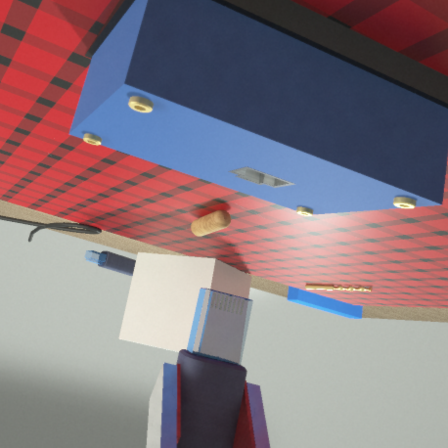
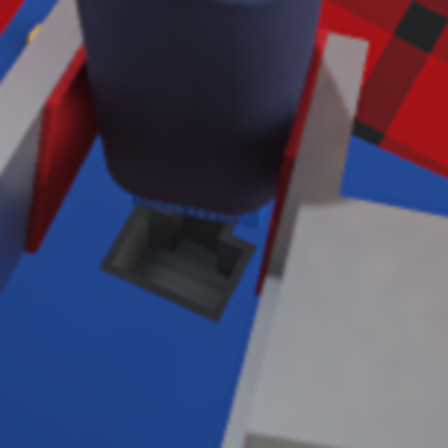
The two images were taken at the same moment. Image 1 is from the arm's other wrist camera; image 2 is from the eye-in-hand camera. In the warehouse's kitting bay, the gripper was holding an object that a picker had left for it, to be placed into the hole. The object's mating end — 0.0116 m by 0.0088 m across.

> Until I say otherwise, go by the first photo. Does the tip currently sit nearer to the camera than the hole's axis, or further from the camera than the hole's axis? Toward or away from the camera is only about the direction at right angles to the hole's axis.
nearer
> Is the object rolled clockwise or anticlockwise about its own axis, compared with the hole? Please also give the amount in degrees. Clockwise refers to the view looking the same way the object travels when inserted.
anticlockwise, 13.7°
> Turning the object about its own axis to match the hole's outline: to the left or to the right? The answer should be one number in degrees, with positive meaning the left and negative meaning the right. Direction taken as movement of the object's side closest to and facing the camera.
-13.7
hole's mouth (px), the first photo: (261, 177)
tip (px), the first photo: (226, 293)
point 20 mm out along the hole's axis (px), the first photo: (246, 254)
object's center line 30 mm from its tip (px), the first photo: (198, 426)
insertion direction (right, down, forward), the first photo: [0.24, -0.94, 0.25]
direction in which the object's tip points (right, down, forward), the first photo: [0.24, -0.94, 0.25]
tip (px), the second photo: (205, 183)
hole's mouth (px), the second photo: (179, 257)
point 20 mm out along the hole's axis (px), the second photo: (176, 203)
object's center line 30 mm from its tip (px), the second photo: (206, 57)
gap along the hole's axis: 30.3 mm
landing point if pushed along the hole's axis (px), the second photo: (204, 268)
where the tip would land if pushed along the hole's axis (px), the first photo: (251, 173)
